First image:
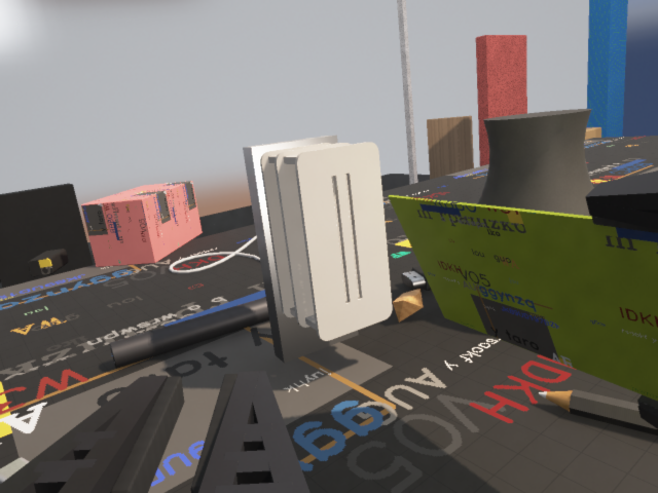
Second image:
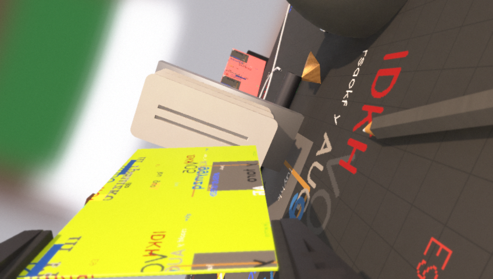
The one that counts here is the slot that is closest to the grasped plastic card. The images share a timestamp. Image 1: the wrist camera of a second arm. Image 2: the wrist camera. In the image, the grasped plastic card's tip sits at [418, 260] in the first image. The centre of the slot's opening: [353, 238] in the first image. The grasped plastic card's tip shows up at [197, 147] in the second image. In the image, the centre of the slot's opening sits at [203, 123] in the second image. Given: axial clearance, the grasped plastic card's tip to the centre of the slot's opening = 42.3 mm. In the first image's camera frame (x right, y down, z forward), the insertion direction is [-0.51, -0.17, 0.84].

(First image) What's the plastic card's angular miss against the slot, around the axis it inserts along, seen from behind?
23 degrees counterclockwise
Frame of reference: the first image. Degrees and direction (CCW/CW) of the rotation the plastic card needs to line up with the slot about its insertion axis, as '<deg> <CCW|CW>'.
23 CW
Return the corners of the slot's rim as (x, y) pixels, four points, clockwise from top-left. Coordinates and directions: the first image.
[345, 175], [349, 174], [361, 297], [358, 298]
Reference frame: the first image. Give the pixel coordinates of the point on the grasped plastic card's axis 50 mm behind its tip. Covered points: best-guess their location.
[544, 293]
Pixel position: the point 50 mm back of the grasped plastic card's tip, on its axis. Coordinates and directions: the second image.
[178, 196]
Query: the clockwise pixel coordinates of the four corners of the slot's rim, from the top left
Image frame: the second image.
[159, 105], [247, 137], [246, 140], [158, 108]
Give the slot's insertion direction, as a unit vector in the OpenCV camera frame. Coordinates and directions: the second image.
[-0.04, -0.29, 0.96]
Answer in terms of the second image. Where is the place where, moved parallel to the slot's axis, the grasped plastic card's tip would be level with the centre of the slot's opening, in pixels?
[204, 125]
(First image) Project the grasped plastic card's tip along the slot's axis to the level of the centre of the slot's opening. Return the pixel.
[351, 241]
